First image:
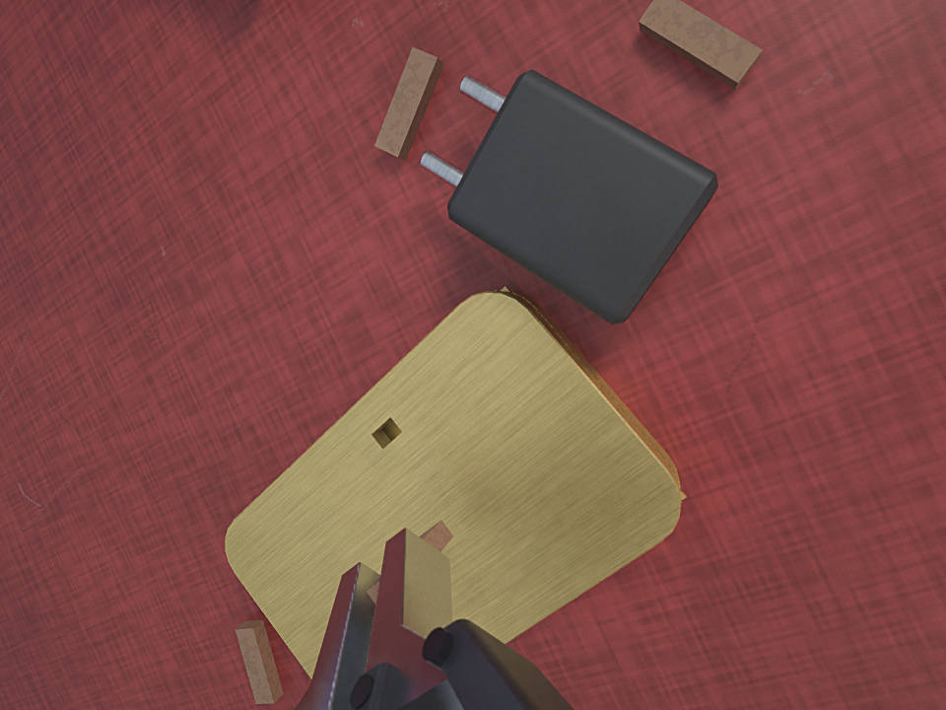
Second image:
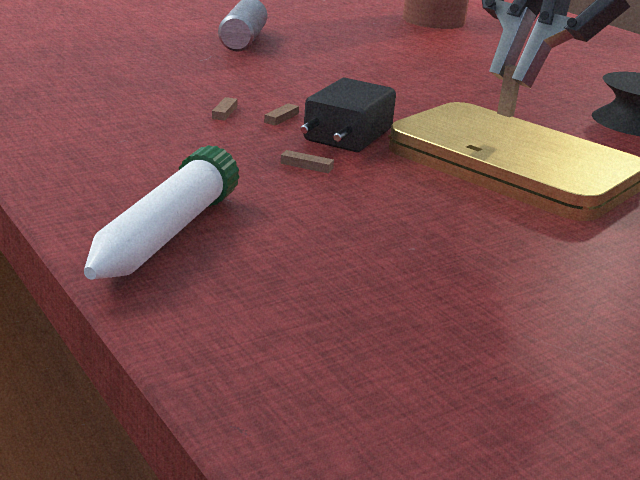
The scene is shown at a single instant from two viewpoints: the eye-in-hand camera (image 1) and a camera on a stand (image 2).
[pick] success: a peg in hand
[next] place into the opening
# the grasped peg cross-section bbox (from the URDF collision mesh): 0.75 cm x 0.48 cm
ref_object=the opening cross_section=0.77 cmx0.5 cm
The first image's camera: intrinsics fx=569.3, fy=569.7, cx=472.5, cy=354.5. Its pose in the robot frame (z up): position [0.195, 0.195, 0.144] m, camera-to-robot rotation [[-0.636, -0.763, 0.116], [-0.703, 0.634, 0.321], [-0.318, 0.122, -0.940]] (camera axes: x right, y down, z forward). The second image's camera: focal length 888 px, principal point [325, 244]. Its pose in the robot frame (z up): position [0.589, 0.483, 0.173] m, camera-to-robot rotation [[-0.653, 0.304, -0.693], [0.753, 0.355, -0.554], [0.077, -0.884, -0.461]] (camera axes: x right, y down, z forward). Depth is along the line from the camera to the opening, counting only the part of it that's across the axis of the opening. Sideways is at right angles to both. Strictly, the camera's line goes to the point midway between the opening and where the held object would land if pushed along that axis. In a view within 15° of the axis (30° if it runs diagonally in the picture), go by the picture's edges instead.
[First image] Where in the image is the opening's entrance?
[386, 433]
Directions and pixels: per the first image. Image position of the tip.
[436, 536]
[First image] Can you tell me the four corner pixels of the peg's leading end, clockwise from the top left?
[419, 536], [441, 519], [453, 536], [431, 552]
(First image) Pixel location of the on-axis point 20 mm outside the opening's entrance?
[346, 455]
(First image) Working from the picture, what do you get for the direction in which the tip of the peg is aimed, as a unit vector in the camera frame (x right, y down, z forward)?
[0.32, -0.12, 0.94]
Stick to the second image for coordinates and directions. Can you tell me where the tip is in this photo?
[505, 114]
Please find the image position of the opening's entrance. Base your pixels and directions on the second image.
[474, 148]
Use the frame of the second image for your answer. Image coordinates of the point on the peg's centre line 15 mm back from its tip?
[510, 87]
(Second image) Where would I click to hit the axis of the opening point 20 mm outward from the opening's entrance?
[480, 110]
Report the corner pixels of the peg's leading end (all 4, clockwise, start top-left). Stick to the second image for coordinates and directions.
[496, 113], [501, 111], [514, 115], [509, 117]
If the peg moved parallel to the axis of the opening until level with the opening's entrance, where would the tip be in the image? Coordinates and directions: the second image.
[501, 136]
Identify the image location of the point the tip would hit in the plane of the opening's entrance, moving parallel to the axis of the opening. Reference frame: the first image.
[454, 516]
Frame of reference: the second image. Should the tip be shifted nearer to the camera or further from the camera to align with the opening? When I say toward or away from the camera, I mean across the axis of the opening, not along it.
Nearer
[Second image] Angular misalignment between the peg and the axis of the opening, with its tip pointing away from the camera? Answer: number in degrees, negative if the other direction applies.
0
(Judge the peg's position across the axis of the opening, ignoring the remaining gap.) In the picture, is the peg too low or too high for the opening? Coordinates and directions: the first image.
It's too low in the picture.
